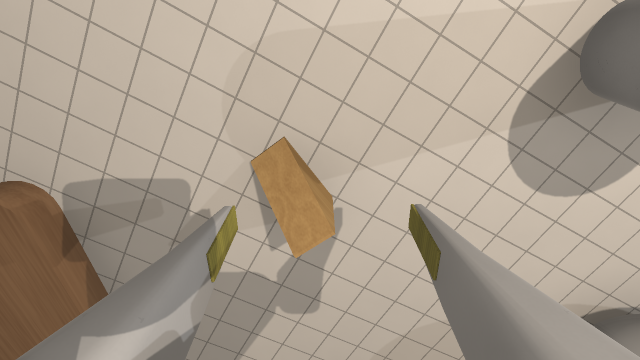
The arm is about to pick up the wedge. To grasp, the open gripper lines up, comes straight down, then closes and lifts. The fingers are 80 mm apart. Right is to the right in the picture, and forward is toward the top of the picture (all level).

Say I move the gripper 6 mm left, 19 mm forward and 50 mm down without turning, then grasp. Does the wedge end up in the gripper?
No

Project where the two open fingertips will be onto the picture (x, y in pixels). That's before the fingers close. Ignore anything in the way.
(243, 145) and (380, 144)

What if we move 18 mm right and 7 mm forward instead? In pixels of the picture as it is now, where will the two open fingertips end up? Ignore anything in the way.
(274, 203) and (450, 201)

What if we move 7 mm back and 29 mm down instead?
(250, 201) and (394, 199)

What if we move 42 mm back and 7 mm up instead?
(242, 298) and (403, 296)

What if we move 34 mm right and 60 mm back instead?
(311, 314) and (460, 313)

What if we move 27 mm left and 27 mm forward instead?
(168, 162) and (353, 160)

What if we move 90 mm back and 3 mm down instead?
(254, 349) and (390, 348)

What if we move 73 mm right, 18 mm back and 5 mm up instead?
(392, 255) and (562, 254)
